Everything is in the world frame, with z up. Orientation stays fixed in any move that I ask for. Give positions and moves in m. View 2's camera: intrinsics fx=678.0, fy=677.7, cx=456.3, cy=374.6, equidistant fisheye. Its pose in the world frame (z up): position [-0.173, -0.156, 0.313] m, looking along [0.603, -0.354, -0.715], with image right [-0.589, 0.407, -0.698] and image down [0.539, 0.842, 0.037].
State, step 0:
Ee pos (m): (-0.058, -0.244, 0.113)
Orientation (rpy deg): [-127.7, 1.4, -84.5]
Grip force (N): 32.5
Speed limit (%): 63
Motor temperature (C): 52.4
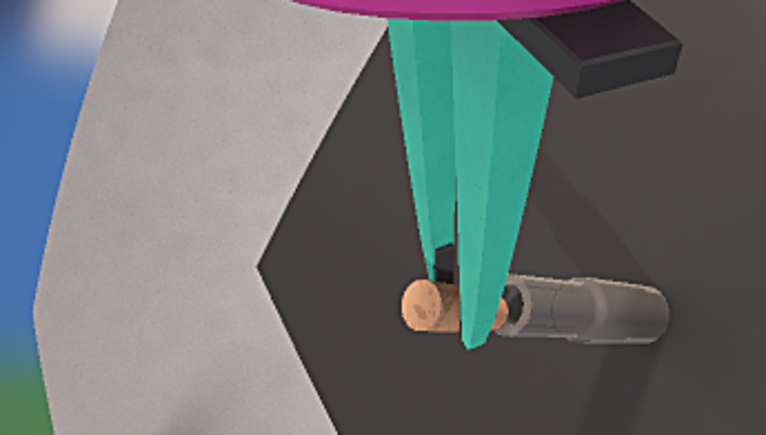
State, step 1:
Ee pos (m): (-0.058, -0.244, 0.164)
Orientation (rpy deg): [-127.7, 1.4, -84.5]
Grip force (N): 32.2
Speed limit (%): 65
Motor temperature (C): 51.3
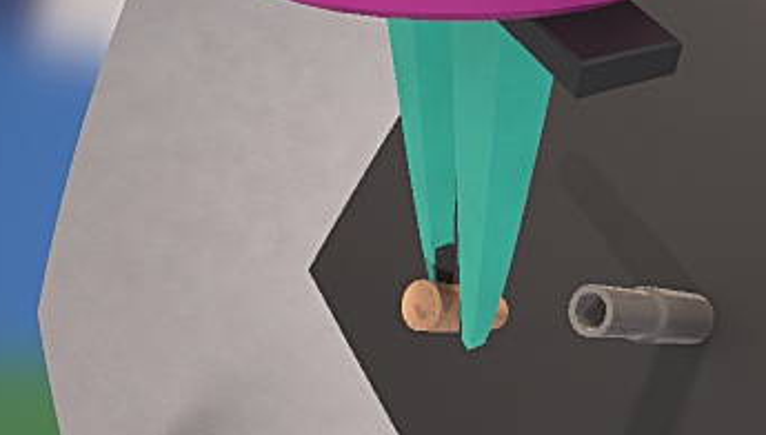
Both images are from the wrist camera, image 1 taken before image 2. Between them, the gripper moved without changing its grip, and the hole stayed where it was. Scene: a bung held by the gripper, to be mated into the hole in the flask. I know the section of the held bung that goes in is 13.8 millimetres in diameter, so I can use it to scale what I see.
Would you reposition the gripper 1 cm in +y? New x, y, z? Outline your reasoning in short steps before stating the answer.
Now at (-0.058, -0.244, 0.164)
Move by (0.000, 0.010, 0.000)
x: -0.058 + 0.000 = -0.058
y: -0.244 + 0.010 = -0.234
z: 0.164 + 0.000 = 0.164
Final answer: (-0.058, -0.234, 0.164)
